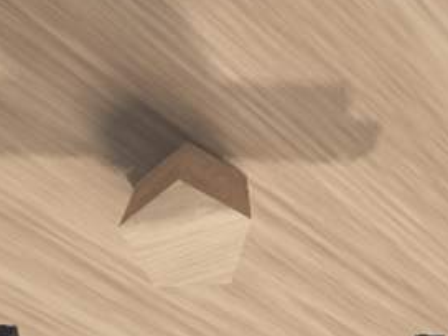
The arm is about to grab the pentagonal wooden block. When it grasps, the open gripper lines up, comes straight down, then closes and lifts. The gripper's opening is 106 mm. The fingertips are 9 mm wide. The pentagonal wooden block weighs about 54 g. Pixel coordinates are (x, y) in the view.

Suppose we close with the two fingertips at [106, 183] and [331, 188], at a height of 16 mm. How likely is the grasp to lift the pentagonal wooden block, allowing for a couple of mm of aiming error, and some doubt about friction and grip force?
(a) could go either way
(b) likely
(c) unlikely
a
